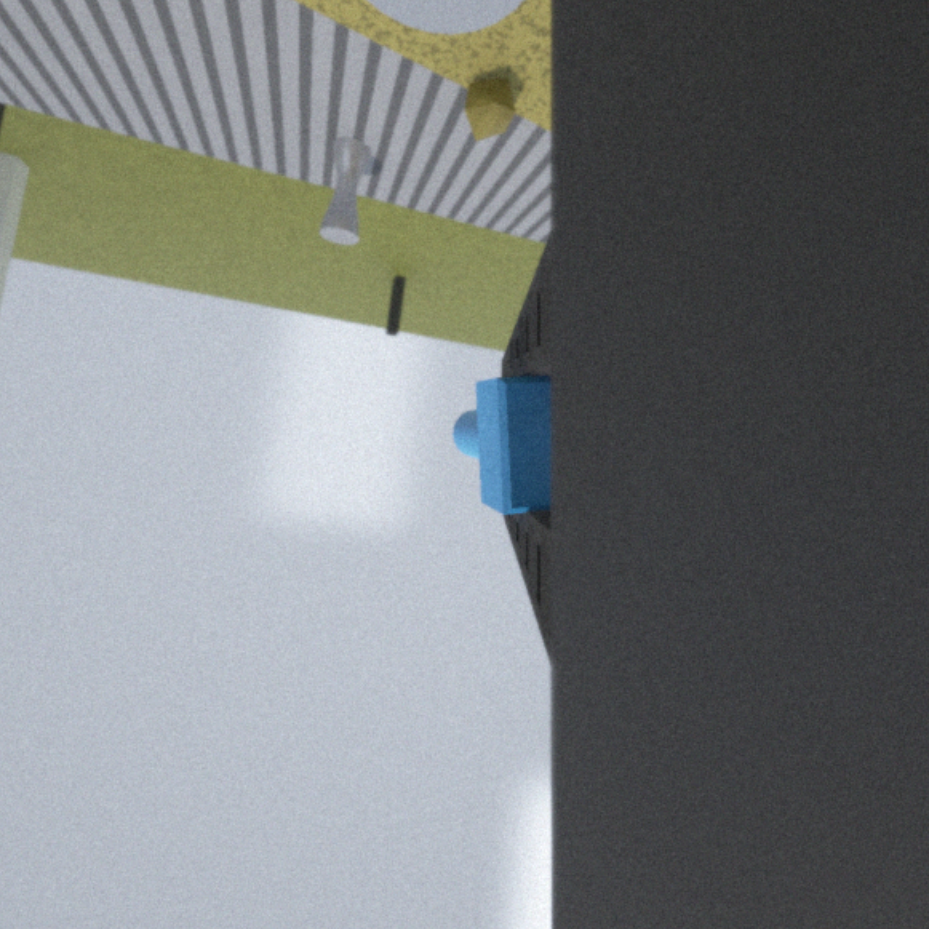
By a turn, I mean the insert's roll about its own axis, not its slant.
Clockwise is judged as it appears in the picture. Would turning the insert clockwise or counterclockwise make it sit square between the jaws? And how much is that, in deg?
clockwise, 3 deg
